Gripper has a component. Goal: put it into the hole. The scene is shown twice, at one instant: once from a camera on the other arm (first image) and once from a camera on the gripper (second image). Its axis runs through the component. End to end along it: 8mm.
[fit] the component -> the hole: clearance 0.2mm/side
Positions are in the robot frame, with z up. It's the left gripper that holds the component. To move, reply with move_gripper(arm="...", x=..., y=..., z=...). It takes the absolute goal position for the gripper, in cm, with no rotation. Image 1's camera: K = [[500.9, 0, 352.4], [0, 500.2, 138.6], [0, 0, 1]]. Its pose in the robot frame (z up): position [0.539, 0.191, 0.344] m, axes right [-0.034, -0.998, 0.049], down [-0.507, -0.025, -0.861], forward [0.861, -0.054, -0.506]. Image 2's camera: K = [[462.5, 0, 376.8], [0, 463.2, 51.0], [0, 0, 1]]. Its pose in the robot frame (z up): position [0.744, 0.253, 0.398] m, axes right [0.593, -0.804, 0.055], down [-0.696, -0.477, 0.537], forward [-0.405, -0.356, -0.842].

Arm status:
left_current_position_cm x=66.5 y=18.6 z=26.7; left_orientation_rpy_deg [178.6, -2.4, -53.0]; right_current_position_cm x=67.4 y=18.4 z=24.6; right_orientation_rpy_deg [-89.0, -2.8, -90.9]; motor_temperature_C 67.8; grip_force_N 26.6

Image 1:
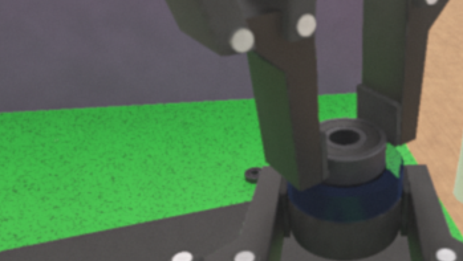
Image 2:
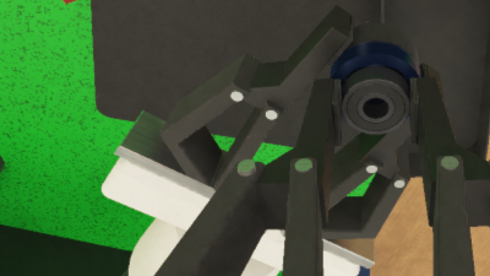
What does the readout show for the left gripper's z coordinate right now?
26.7 cm
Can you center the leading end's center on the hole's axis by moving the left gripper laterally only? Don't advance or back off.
move_gripper(arm="left", x=66.5, y=18.6, z=26.7)
